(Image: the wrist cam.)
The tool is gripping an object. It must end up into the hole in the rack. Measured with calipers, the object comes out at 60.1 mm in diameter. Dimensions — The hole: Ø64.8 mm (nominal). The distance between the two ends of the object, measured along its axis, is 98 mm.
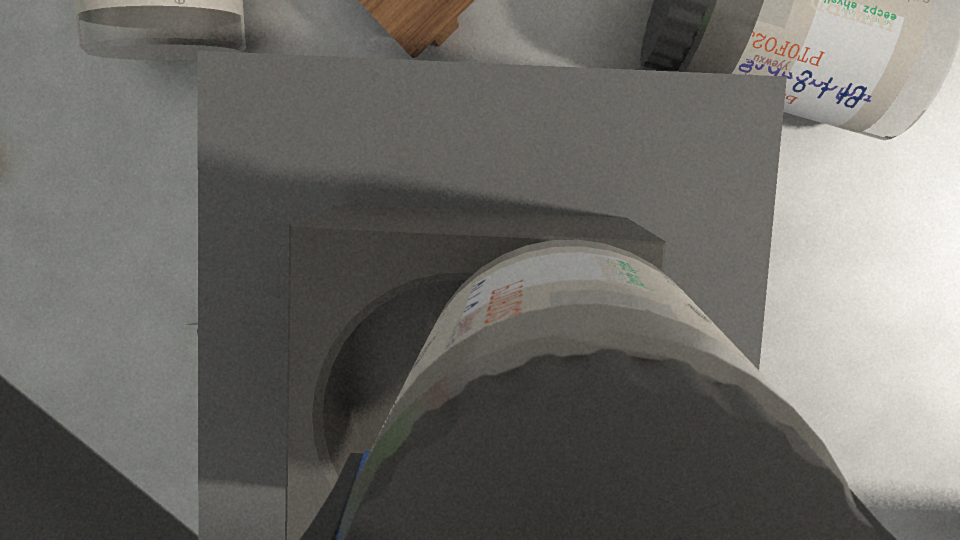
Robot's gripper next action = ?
Move the object 23.0 mm left and 12.7 mm away from the camera. Then push it straight in.
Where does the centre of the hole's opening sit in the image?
(462, 422)
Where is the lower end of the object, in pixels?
(567, 381)
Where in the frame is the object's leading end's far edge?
(570, 508)
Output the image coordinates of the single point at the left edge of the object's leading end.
(433, 384)
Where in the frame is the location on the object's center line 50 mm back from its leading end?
(580, 473)
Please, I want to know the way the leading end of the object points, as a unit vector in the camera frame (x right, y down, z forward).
[0.06, -0.15, 0.99]
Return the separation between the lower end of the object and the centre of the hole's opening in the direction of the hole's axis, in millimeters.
14.0 mm
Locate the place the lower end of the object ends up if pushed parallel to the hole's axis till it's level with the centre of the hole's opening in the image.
(563, 364)
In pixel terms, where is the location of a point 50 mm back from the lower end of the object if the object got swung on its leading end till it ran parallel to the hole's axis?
(591, 470)
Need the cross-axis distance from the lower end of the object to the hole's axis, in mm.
26.2 mm
